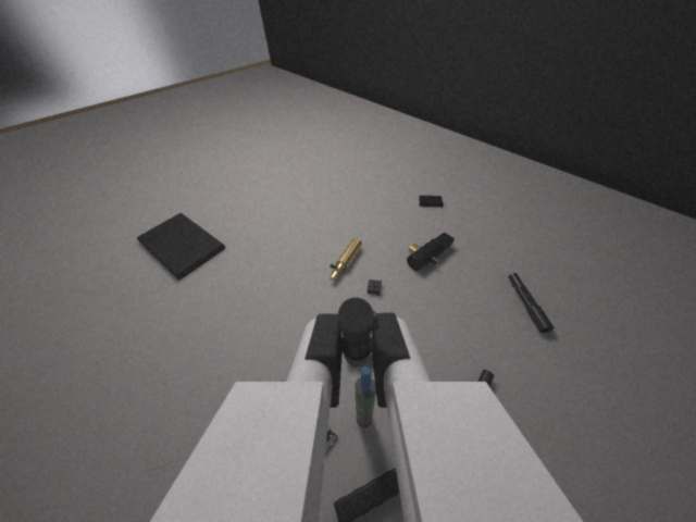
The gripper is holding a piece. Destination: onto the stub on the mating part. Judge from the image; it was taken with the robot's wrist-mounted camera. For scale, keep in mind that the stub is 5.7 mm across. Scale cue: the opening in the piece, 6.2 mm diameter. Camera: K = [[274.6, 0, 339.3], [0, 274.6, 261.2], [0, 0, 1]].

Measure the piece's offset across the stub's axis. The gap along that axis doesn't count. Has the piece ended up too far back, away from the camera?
Yes

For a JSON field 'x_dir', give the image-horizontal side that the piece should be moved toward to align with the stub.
right

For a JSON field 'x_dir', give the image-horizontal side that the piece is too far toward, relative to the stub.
left

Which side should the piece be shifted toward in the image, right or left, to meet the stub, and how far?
Right, 5 mm

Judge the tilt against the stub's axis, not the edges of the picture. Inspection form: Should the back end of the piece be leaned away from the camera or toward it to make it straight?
The back end should be leaned 14° away from the camera.

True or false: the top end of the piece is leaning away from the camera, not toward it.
False
